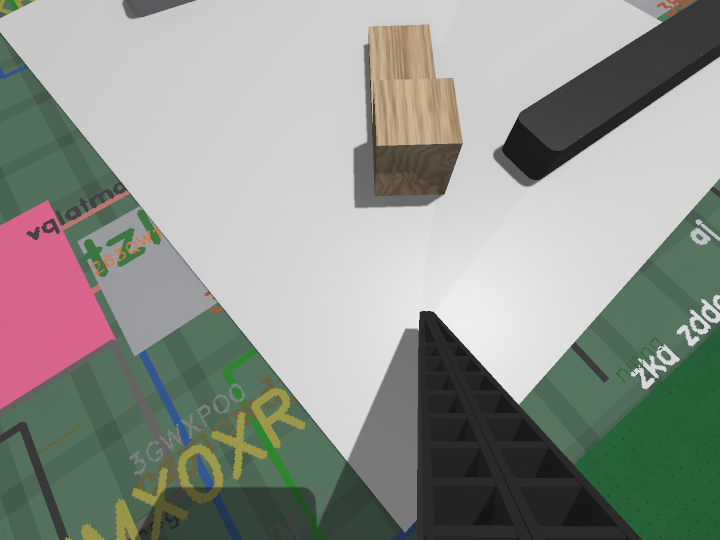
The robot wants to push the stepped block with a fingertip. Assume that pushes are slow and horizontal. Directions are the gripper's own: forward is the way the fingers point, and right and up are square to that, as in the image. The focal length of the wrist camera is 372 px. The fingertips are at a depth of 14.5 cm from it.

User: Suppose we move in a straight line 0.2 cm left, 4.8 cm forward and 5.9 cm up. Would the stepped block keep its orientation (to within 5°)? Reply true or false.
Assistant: true

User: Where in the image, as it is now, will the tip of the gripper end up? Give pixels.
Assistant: (410, 162)

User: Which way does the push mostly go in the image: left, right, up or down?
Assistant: up
